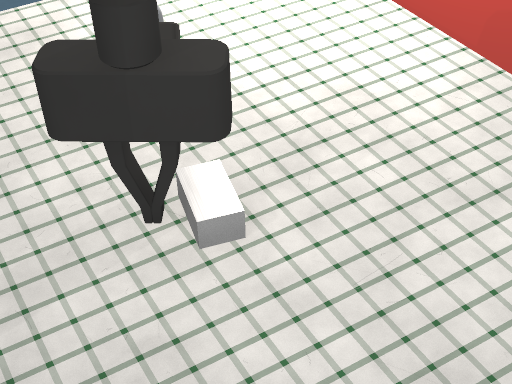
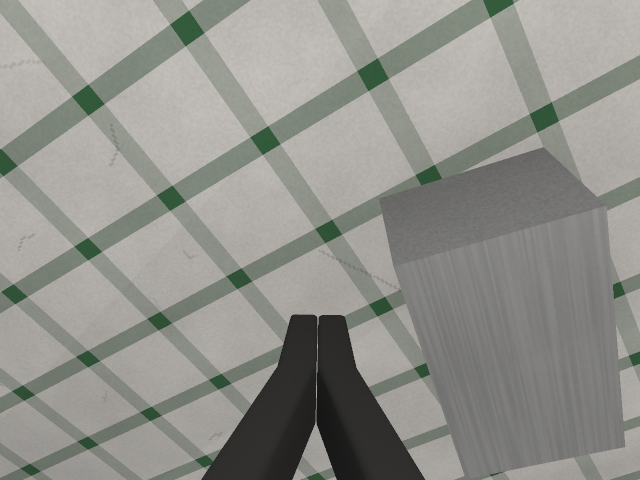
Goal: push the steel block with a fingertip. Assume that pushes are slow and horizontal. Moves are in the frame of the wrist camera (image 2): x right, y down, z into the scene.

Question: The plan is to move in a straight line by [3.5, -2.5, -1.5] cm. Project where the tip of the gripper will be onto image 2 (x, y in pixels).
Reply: [463, 253]

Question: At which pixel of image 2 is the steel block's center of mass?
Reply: [502, 322]

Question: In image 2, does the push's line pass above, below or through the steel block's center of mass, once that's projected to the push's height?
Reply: Above it

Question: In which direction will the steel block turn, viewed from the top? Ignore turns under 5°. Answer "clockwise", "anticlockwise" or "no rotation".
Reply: clockwise
